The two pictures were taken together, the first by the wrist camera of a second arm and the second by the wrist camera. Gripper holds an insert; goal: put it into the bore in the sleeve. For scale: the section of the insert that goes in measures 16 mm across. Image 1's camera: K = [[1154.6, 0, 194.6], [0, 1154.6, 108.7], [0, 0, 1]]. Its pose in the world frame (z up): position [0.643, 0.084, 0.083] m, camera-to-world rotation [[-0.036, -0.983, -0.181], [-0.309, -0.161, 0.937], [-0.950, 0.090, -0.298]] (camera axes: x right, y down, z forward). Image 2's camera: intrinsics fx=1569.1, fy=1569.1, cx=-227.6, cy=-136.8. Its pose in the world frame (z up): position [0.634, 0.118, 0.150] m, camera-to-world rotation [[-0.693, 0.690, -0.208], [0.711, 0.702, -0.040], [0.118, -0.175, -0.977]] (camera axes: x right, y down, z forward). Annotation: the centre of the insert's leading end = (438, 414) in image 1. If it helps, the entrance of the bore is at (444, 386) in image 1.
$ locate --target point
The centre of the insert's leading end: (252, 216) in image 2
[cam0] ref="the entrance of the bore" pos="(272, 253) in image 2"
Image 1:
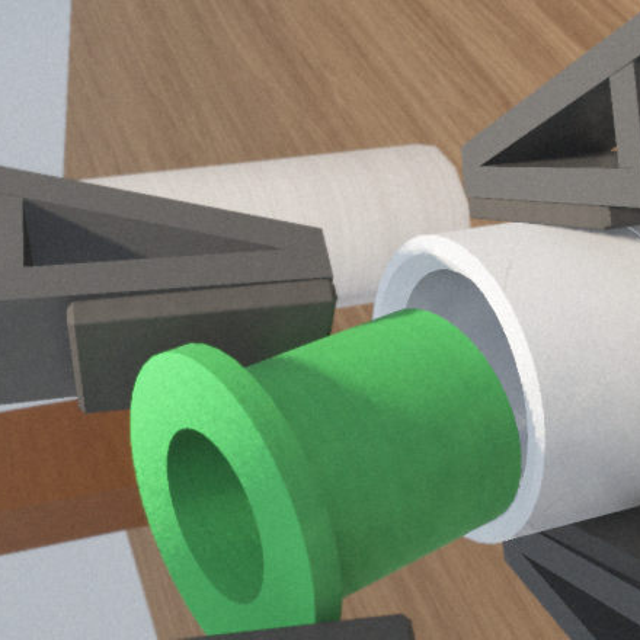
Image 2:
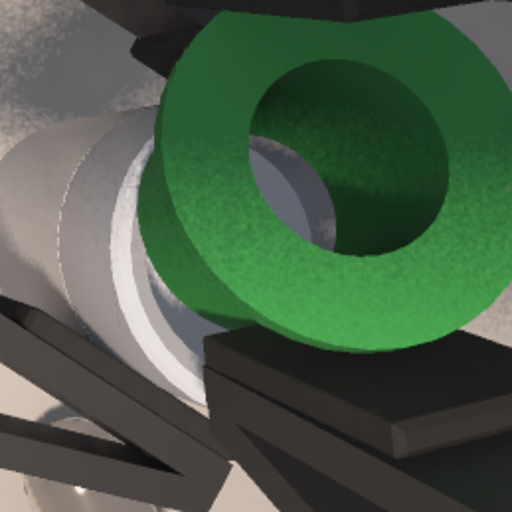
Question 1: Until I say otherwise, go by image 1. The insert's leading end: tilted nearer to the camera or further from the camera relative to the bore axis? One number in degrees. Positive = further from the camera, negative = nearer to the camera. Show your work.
If it were straight, the insert would be seen about 61° from end-on
It's seen about 54° from end-on
Its rear end leans 61 - 54 = 7° nearer to the camera, so its leading end points further from the camera
Answer: +7
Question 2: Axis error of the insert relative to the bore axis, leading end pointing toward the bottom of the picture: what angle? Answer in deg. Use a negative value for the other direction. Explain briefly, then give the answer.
Leading end at (438, 414)
10 mm back along its center line: (331, 462)
If it were straight, that would be at (316, 440)
The difference has a component of 24.2 px toward the bottom of the picture
At about 15.03 px/mm, that's 24.2 / 15.03 = 1.6 mm
Its rear end leans asin(1.6 / 10) = 9° that way, so its leading end points toward the top of the picture
Answer: -9
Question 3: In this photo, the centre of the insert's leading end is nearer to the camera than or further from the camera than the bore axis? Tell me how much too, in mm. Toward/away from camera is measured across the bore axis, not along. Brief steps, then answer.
Image 1: leading end at (438, 414), bore at (444, 386)
Image 2: leading end at (252, 216), bore at (272, 253)
Let g be the gap along the axis, d the offset away from image 1's camera, and s the offset downward in image 1
s ≈ 1.9 mm
In image 1 it looks 0.9 mm out along the axis: 0.87 g + 0.5 d - 0.01 s = 0.9
In image 2 it looks -1.4 mm out along the axis: 0.37 g + 0.91 d + 0.17 s = -1.4
Solving: g = 2.8 mm, d = -3.0 mm
Answer: 3.0 mm nearer
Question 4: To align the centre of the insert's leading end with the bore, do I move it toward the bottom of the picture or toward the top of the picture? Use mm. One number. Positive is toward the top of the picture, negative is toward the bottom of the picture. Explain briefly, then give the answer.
Leading end at (438, 414), bore at (444, 386)
Gap along the axis ≈ 2.8 mm
Pushed straight in, it lands at (470, 407)
Its miss has a component of 25.9 px toward the bottom of the picture
Scale that way ≈ 13.79 px/mm
Offset = 25.9 / 13.79 = 1.9 mm
Answer: +1.9
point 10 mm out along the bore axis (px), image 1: (328, 410)
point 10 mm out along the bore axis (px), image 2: (332, 259)
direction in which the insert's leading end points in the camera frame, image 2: [0.00, 0.39, 0.92]
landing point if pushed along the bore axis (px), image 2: (238, 216)
